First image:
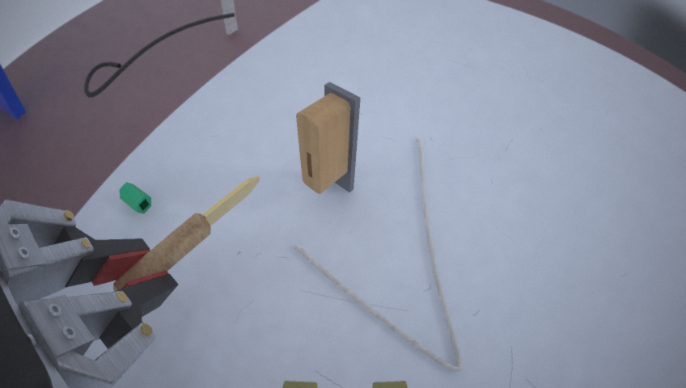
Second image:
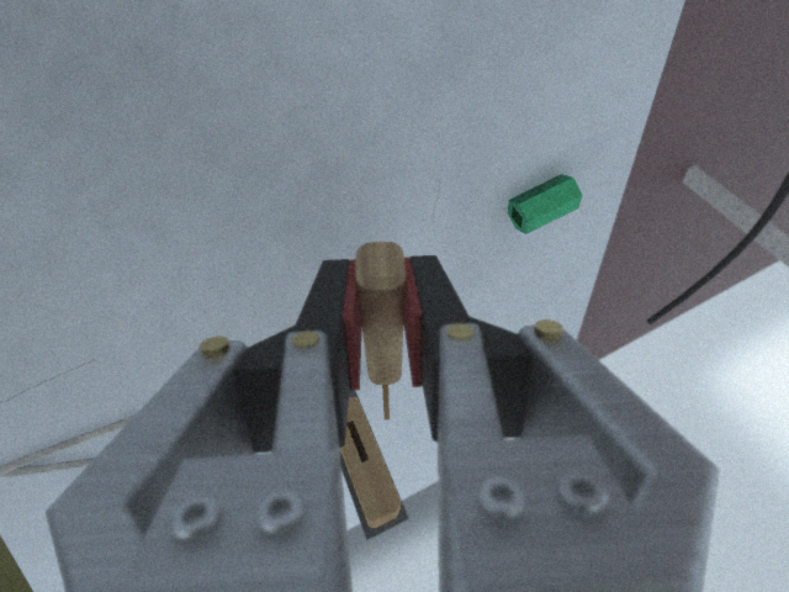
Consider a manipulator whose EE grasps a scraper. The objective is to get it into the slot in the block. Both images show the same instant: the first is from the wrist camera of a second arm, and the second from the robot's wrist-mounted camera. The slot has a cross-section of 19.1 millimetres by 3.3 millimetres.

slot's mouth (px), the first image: (309, 165)
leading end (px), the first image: (258, 178)
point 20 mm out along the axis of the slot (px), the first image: (281, 186)
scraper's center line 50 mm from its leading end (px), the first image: (185, 238)
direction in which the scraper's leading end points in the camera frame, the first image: [0.64, -0.59, 0.49]
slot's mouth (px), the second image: (357, 440)
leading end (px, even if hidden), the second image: (386, 405)
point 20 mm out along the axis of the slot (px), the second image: (355, 426)
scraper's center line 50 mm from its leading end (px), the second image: (383, 349)
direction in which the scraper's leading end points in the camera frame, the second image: [0.00, 0.57, 0.82]
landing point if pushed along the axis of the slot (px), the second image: (385, 423)
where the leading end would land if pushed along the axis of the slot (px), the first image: (291, 155)
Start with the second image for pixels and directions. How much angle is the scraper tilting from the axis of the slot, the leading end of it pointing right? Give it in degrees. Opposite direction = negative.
1.7
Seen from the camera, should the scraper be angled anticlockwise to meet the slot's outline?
Yes
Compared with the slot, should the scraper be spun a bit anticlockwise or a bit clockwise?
anticlockwise
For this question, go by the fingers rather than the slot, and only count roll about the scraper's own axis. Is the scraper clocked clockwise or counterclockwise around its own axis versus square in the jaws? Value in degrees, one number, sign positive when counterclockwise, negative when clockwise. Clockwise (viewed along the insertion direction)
-0.1
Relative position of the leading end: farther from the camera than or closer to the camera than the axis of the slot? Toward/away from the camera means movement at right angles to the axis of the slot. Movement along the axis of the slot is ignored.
farther
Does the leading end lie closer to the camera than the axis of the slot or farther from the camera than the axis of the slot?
farther
